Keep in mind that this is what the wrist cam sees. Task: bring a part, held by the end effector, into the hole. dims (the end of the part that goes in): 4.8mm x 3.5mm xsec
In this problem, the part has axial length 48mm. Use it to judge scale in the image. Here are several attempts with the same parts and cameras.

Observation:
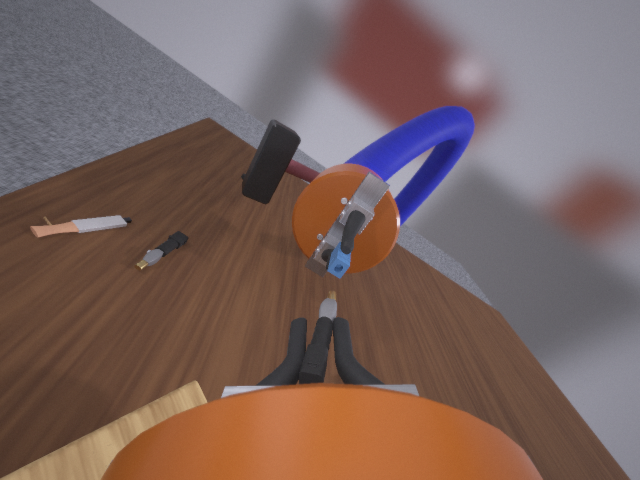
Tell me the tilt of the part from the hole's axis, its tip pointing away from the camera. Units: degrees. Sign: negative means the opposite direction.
-1
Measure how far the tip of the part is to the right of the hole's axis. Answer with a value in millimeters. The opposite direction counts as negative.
-1.0
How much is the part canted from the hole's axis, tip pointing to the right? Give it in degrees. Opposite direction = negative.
3
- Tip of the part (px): [332, 294]
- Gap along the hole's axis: 21.6 mm

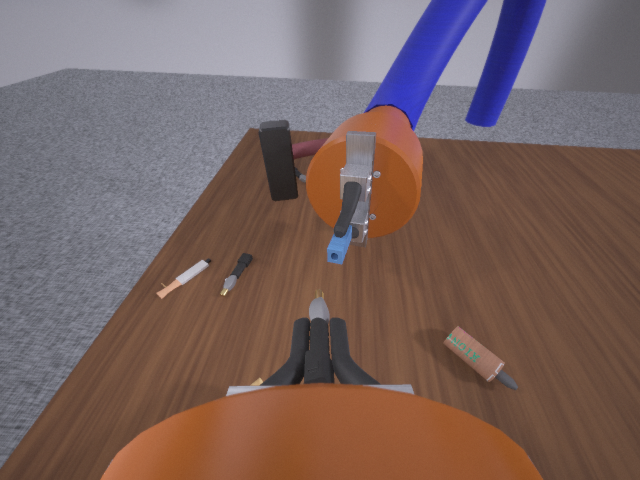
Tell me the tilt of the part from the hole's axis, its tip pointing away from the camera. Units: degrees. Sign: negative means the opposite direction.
20
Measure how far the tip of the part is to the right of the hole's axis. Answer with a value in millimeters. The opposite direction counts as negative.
-0.4
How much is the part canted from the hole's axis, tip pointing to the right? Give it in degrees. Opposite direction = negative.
-13
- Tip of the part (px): [319, 293]
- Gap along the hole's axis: 26.3 mm

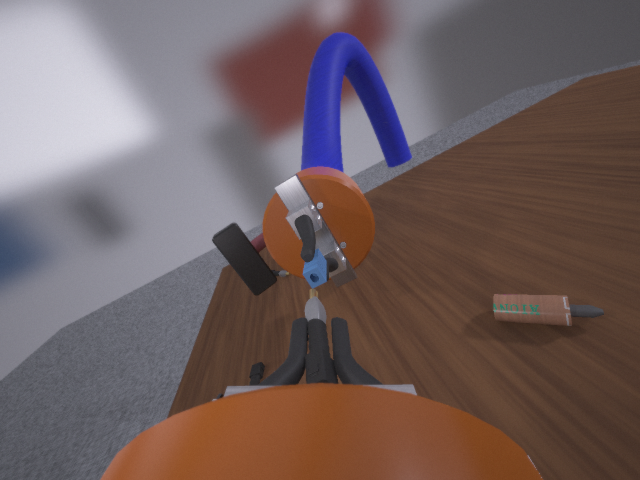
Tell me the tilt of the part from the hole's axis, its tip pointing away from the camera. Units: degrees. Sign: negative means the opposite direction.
-5
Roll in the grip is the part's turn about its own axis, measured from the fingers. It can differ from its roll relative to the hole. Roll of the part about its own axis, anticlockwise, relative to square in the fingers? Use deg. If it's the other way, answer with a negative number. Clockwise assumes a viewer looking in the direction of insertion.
31
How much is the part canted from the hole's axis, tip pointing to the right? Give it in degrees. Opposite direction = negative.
-7
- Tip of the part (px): [313, 292]
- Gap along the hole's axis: 10.8 mm
